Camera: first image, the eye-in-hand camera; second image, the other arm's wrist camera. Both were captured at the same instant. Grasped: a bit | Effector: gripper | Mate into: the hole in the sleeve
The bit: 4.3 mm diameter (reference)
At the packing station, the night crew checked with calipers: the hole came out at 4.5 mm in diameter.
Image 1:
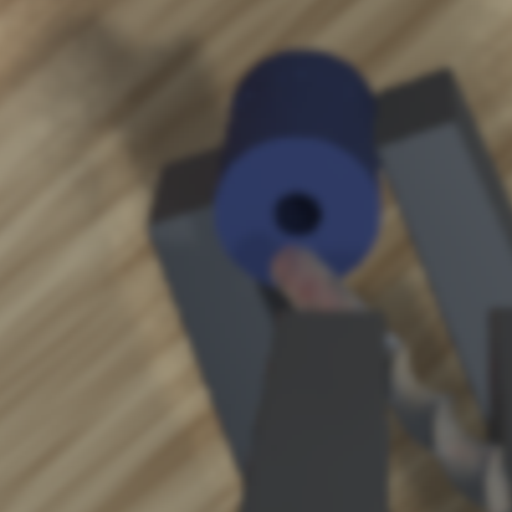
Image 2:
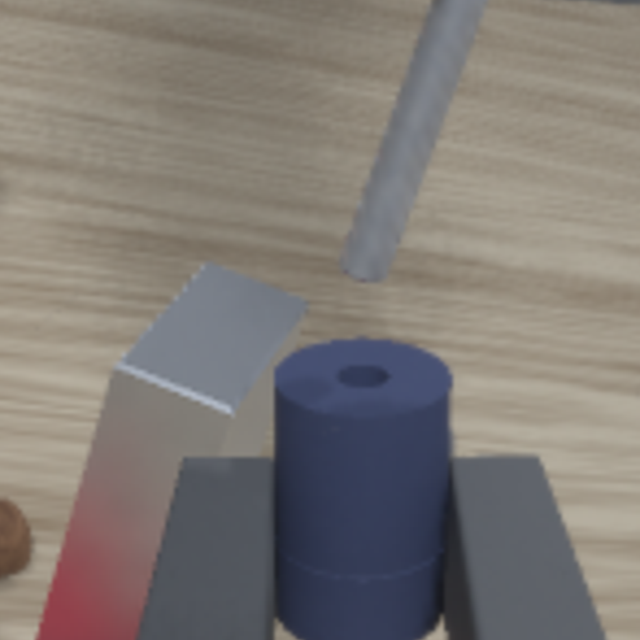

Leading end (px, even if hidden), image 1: [293, 267]
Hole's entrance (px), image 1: [297, 214]
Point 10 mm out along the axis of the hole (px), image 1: [294, 261]
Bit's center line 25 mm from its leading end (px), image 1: [376, 357]
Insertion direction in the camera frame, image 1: [-0.02, -0.28, 0.96]
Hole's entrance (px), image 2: [362, 376]
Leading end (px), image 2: [360, 274]
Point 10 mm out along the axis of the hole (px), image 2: [364, 268]
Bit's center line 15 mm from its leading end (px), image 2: [420, 109]
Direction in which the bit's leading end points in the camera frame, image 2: [-0.31, 0.91, 0.26]
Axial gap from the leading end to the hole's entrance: 9.8 mm
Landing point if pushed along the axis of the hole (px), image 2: [359, 379]
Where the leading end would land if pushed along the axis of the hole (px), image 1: [296, 221]

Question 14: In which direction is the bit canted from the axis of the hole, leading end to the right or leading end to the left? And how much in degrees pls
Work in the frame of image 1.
16° left

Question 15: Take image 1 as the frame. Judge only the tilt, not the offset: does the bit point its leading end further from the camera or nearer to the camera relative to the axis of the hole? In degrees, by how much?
10° further
